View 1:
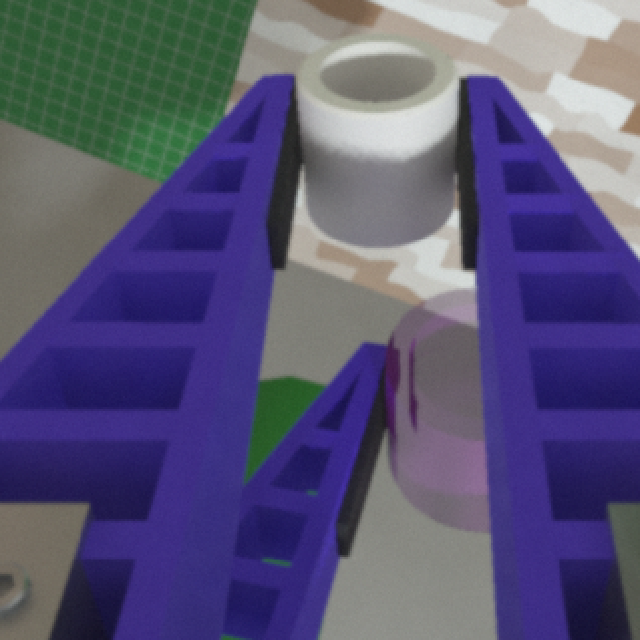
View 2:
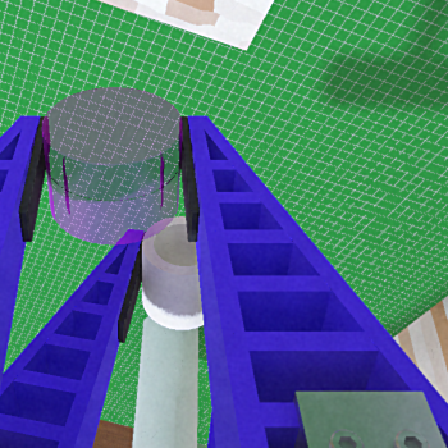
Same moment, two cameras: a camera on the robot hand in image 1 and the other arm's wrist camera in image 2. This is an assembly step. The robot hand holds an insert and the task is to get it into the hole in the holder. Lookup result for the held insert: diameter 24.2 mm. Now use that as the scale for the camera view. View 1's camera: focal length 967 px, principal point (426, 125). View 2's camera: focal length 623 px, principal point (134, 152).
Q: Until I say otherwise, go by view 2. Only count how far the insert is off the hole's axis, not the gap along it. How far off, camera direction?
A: 9 mm too far from the camera.
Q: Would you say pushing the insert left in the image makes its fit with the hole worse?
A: No
